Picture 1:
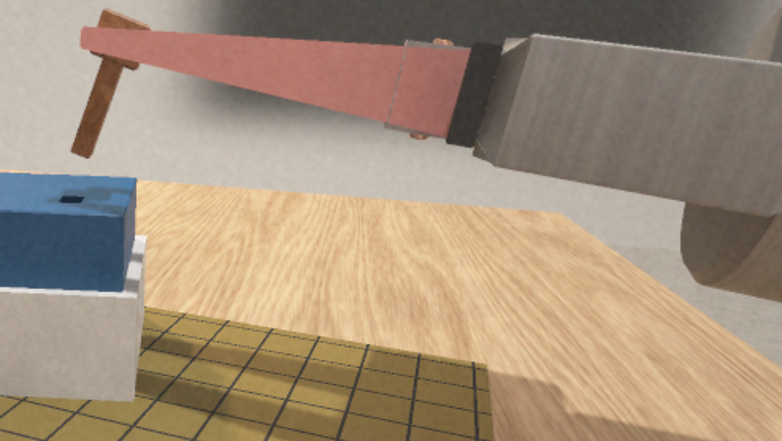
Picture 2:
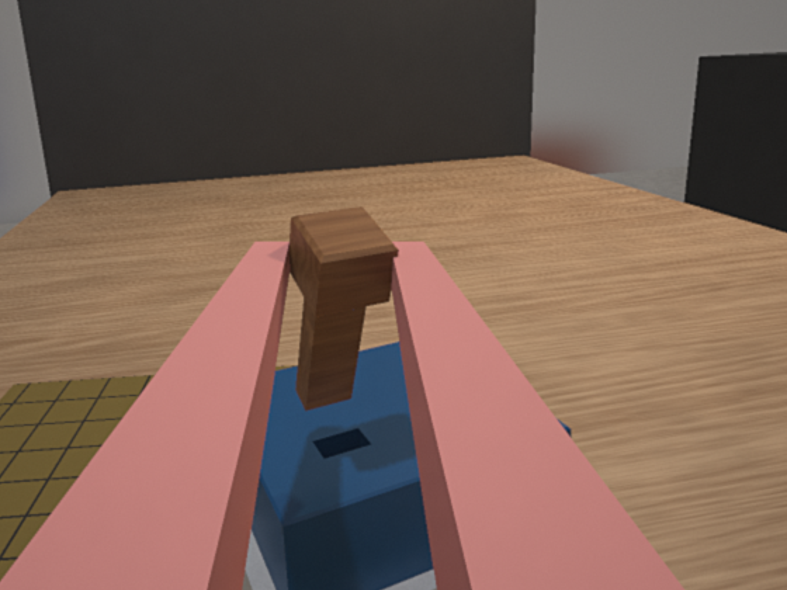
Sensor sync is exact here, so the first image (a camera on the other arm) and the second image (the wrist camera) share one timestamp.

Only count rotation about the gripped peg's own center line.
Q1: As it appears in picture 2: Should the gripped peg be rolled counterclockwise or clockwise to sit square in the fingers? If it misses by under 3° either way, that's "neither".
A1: clockwise

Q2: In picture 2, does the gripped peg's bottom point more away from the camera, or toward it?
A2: away
